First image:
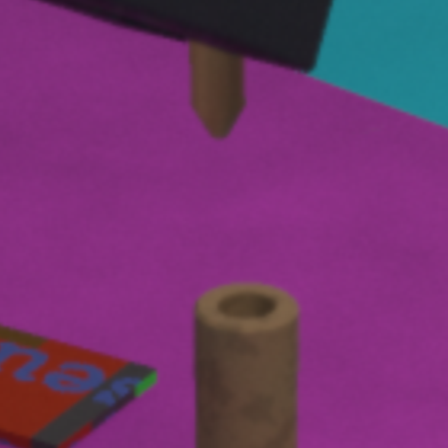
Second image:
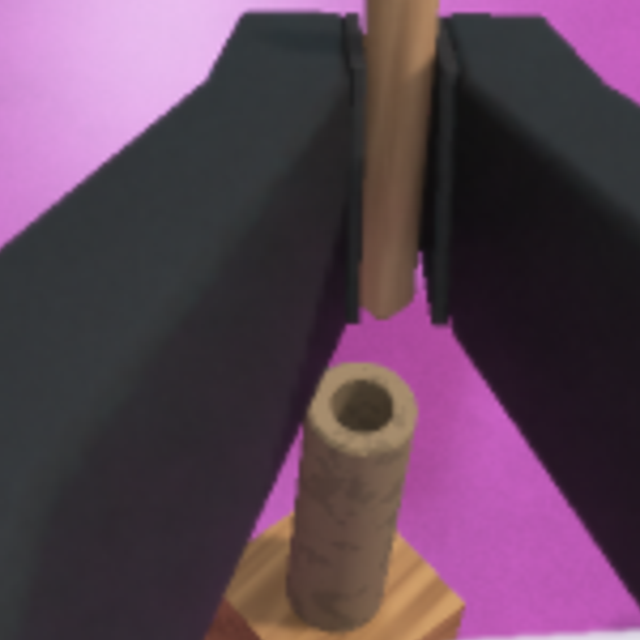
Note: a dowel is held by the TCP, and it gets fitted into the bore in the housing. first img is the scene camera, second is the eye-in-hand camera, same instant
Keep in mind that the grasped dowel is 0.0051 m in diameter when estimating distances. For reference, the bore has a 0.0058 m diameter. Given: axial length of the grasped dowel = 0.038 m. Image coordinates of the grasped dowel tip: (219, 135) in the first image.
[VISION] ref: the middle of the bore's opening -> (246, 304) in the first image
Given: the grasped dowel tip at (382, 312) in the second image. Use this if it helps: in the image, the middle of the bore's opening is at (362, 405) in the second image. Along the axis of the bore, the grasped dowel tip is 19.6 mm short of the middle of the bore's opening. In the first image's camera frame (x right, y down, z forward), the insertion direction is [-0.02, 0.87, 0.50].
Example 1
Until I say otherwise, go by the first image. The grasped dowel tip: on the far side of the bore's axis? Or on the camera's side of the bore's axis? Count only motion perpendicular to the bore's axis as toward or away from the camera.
Camera's side
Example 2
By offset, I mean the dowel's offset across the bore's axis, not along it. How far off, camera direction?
3.3 mm too close to the camera.
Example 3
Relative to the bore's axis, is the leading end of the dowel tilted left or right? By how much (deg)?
Right, 2 deg
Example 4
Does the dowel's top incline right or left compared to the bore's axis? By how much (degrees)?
Left, 2 deg
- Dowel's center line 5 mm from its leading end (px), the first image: (217, 86)
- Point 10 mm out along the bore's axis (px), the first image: (246, 212)
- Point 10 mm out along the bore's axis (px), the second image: (371, 340)
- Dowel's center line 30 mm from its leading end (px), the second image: (398, 51)
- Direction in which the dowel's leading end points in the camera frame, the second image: [0.01, 0.71, 0.71]
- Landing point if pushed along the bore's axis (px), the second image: (361, 443)
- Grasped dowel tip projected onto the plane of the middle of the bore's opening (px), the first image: (220, 319)
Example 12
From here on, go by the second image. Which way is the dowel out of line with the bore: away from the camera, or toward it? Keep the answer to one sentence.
It is out of line toward the camera.
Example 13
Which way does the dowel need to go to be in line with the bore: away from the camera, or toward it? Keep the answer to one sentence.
It needs to go away from the camera.
